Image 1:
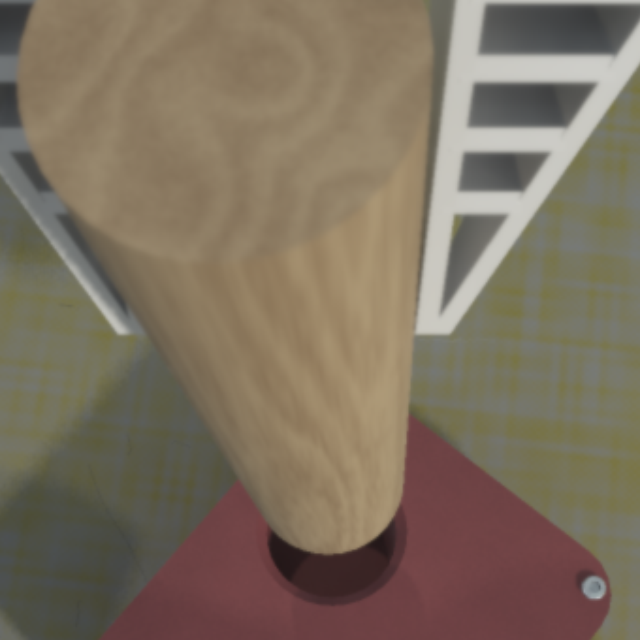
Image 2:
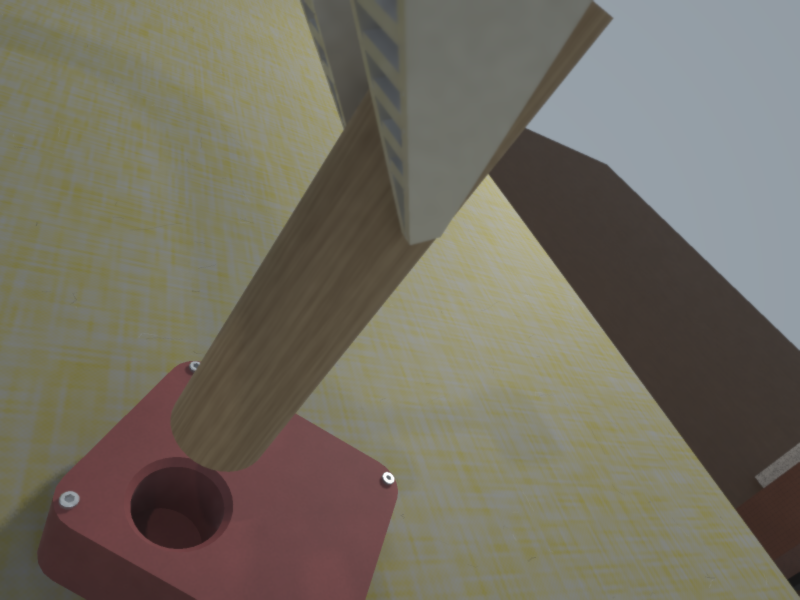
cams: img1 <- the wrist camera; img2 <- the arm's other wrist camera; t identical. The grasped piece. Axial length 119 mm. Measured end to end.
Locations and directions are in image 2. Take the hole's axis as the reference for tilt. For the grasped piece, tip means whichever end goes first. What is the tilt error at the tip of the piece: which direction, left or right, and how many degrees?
Left, 6°
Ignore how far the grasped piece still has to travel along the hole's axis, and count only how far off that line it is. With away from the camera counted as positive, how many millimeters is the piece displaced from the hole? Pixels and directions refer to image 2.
-1 mm
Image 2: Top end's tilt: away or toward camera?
toward
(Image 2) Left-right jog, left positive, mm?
1 mm
